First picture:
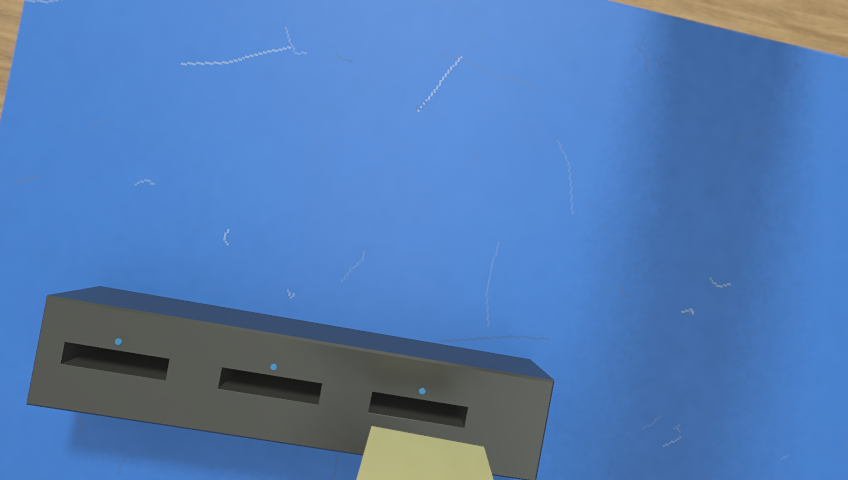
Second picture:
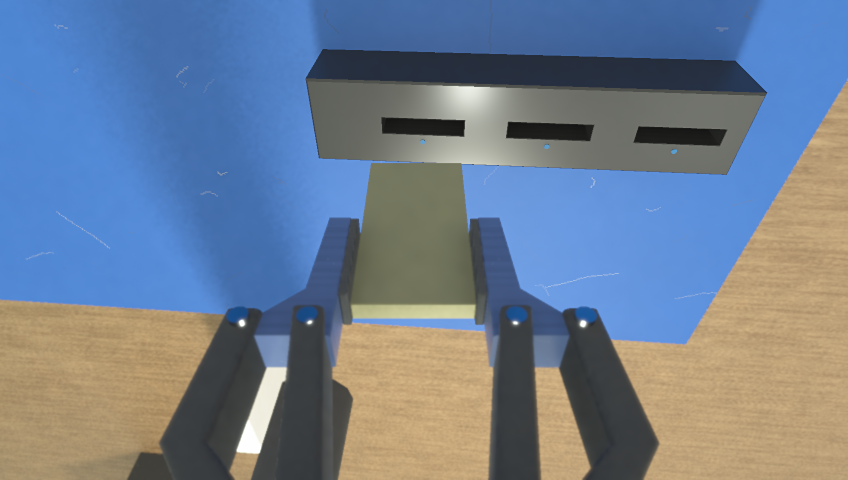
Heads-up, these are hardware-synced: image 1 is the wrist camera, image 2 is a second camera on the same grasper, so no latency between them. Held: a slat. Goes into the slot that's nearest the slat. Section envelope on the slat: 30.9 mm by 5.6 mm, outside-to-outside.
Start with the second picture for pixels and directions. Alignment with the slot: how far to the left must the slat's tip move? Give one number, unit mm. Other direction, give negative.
0

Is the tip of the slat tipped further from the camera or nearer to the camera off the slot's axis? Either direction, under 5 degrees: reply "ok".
ok

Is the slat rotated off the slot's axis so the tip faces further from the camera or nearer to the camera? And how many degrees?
Further, 1 degree

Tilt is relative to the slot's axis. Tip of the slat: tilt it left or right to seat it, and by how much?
Right by 4°

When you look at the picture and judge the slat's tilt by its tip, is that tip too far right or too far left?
The tip is too far left.
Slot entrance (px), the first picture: (418, 410)
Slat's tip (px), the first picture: (425, 446)
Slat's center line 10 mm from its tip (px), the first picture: (426, 463)
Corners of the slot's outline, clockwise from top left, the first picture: (372, 391), (468, 407), (464, 427), (368, 412)
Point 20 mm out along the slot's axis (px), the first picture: (422, 434)
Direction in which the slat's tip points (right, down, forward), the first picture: [0.00, 0.00, 1.00]
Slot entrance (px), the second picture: (422, 127)
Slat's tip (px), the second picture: (416, 169)
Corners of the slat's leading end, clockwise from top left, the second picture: (371, 162), (461, 162), (460, 176), (372, 176)
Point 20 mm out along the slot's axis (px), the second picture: (418, 154)
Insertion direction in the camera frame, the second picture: [0.07, -0.67, 0.74]
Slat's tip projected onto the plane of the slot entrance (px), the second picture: (422, 127)
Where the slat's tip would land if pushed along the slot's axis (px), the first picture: (419, 409)
